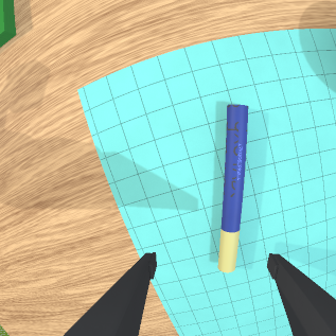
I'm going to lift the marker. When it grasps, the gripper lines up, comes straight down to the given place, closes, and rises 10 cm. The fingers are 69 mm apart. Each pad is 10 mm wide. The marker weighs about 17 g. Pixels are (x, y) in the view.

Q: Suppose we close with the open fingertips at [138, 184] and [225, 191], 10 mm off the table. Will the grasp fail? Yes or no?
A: Yes
